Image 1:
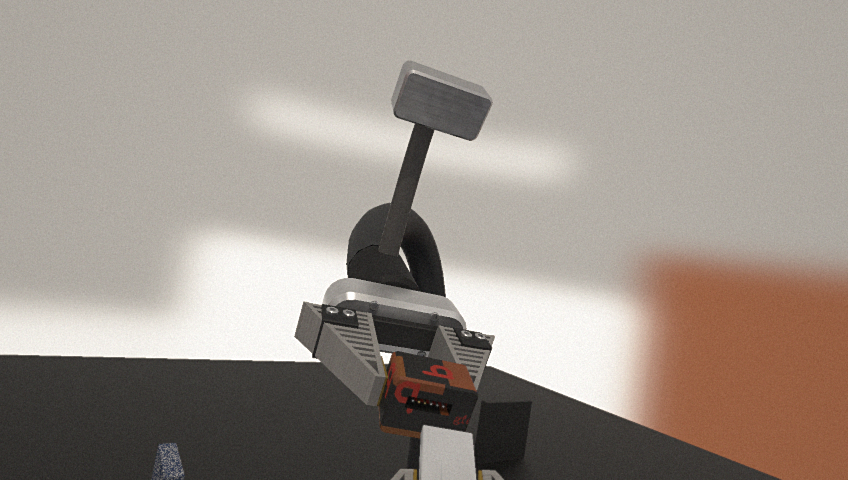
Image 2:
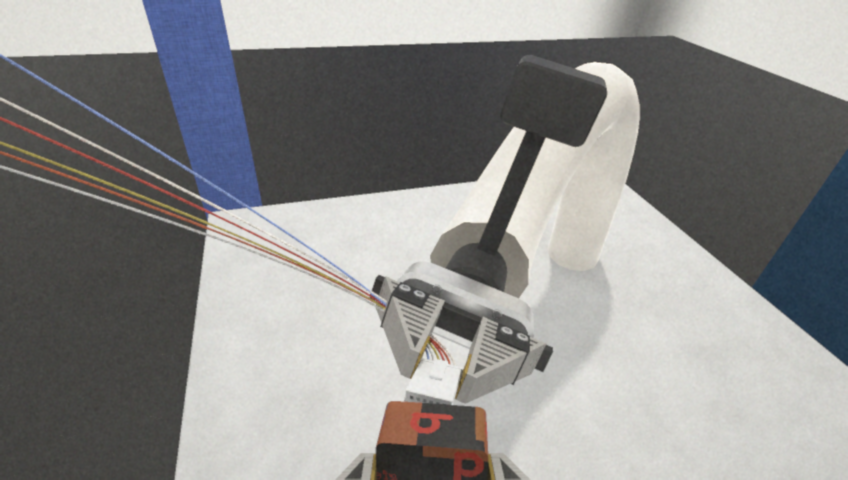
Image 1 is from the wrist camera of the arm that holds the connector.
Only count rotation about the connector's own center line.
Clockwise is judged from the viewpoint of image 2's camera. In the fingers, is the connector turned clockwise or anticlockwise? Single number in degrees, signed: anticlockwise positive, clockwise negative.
12

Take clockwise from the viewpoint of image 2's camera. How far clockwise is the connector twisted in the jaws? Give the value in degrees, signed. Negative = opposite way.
-12

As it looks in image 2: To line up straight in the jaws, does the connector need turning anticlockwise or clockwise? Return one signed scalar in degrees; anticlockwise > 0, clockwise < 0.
-12

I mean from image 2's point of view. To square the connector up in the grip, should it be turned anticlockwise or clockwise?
Clockwise
